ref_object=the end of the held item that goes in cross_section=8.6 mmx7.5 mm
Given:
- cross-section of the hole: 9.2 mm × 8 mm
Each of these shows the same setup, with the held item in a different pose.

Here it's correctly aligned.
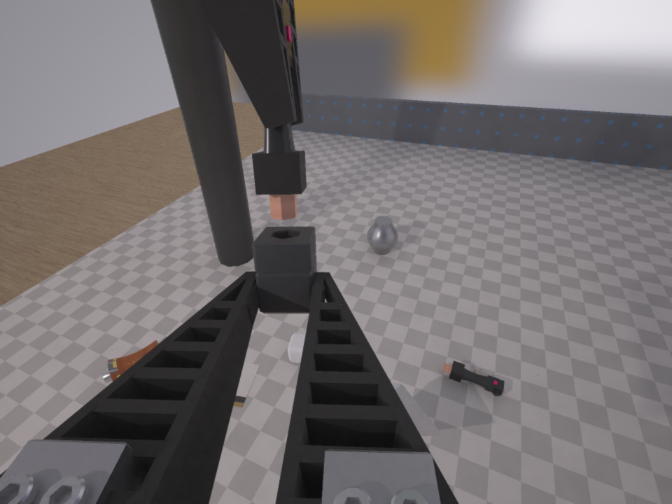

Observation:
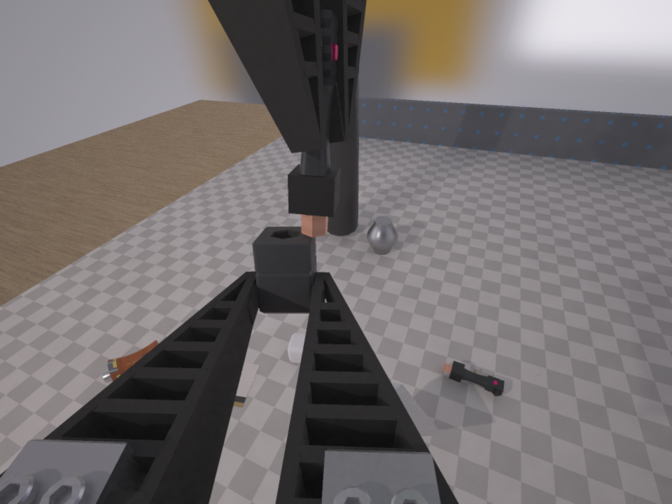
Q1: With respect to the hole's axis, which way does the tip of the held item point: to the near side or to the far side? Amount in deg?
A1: Far side, 8°

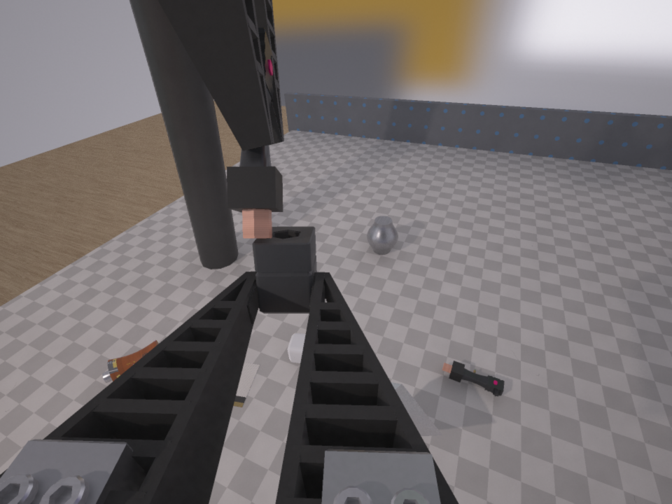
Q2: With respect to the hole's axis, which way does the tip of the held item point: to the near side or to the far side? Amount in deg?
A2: Near side, 17°

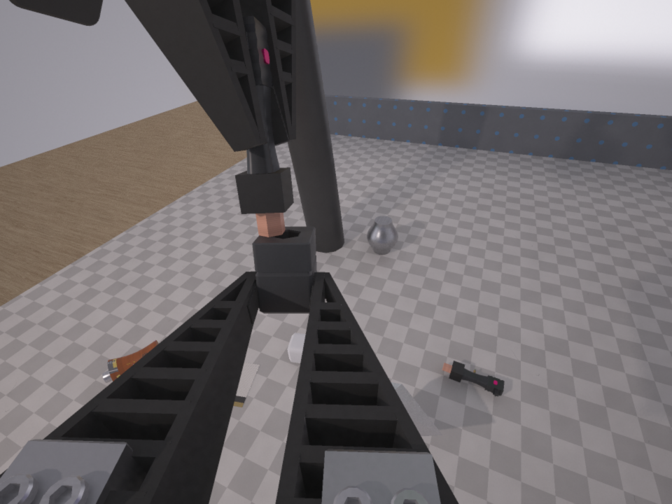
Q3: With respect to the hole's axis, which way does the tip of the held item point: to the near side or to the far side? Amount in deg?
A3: Far side, 1°

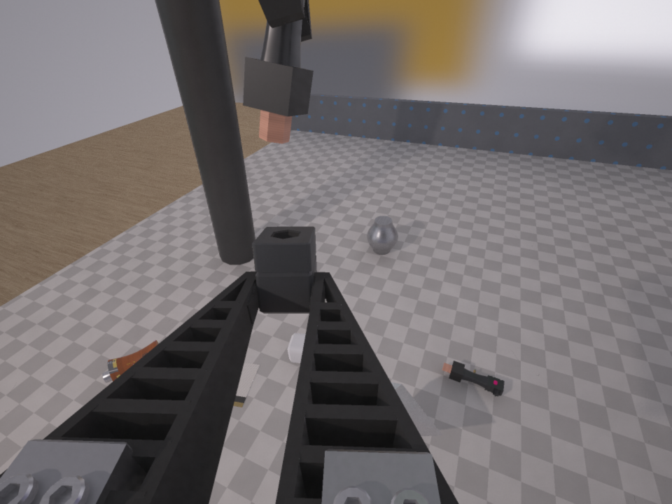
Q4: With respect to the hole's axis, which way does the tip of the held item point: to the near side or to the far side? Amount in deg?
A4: Far side, 11°

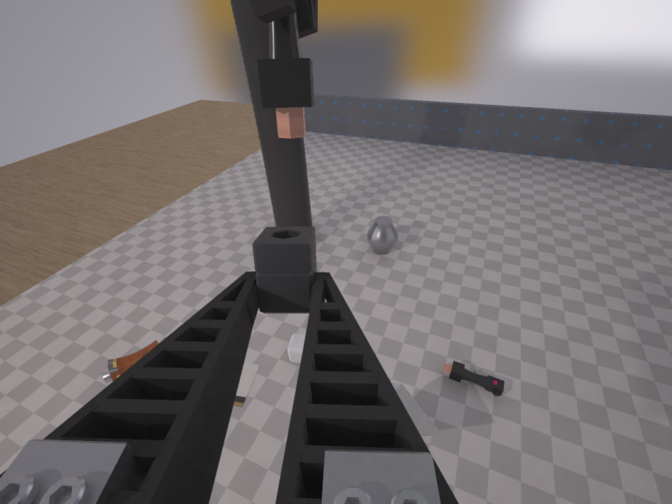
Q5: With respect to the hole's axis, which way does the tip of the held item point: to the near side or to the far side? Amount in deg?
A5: Far side, 7°

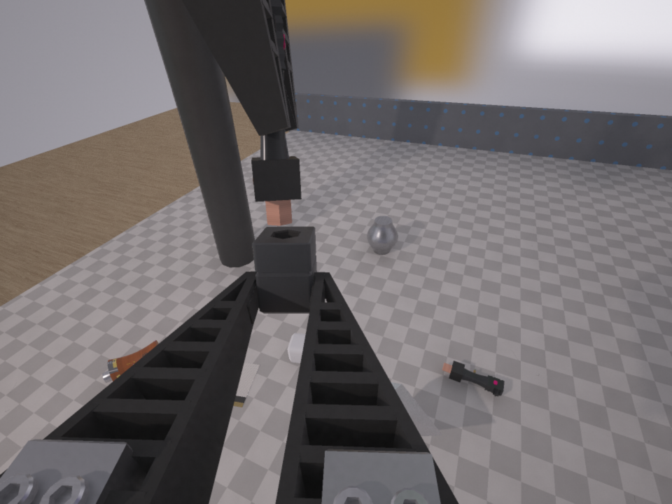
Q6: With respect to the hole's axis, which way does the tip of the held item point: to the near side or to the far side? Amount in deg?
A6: 0°

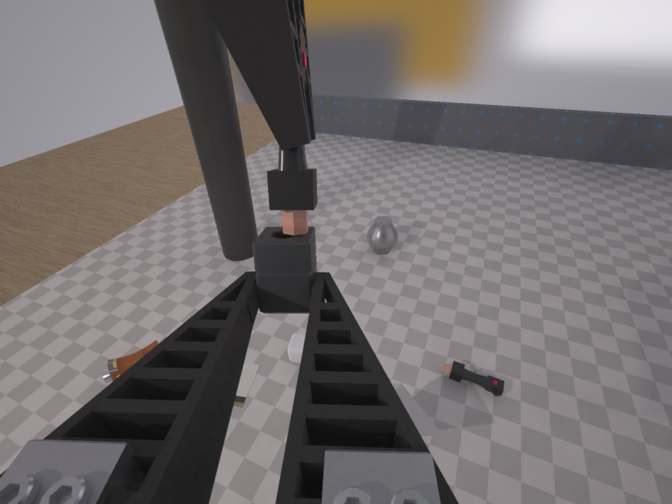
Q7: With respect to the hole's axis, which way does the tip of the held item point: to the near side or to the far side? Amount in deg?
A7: Near side, 3°
